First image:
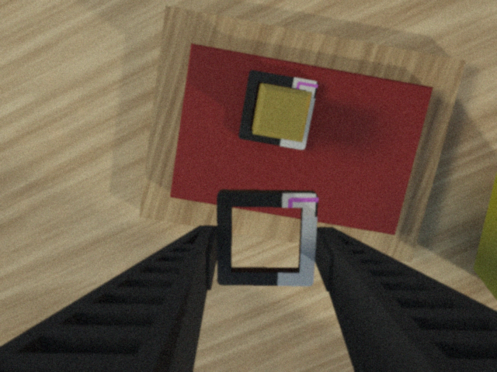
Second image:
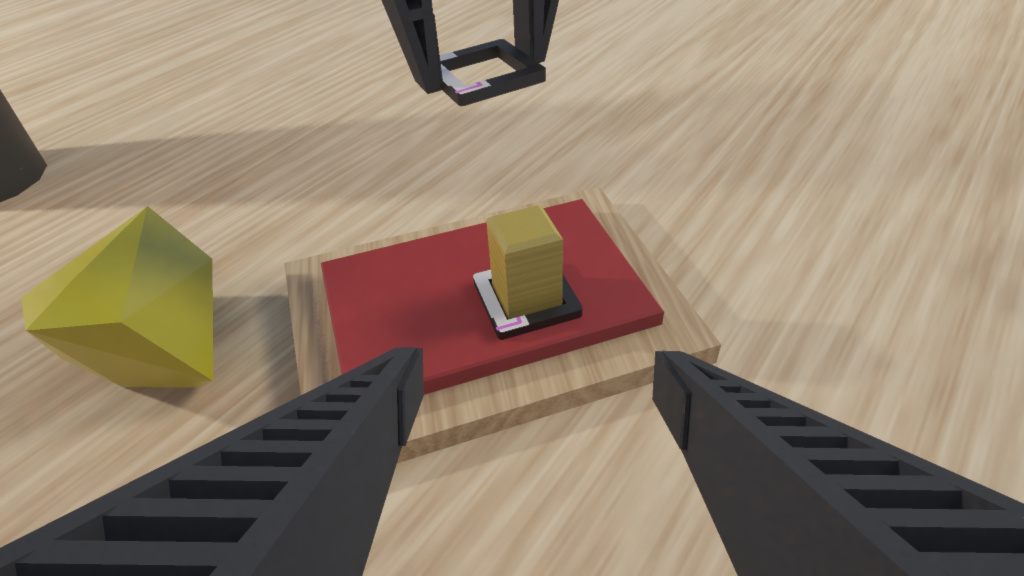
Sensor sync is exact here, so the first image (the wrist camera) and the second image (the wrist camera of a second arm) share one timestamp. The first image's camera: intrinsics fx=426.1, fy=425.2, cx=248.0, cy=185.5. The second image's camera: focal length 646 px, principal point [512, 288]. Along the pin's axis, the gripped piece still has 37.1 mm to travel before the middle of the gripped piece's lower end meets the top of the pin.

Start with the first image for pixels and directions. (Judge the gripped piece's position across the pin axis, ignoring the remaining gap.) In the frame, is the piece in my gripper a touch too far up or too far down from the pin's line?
down
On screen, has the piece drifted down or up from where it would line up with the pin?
Down
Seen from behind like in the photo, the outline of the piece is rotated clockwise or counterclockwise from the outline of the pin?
counterclockwise
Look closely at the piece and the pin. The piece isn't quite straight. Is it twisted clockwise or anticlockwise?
anticlockwise
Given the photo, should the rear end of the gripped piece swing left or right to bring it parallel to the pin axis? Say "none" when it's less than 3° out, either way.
none
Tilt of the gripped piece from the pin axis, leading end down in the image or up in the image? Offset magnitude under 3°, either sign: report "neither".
neither
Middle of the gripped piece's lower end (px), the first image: [265, 235]
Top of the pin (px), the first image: [282, 113]
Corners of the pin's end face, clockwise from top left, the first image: [265, 88], [307, 96], [299, 137], [258, 130]
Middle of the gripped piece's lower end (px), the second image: [483, 76]
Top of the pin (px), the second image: [523, 224]
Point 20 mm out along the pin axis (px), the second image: [521, 178]
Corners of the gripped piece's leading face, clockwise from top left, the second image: [422, 72], [503, 50], [548, 81], [460, 107]
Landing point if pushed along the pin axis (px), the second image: [490, 163]
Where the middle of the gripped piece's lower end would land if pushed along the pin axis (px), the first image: [262, 208]
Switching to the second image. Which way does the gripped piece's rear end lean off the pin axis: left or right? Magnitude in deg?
1° left
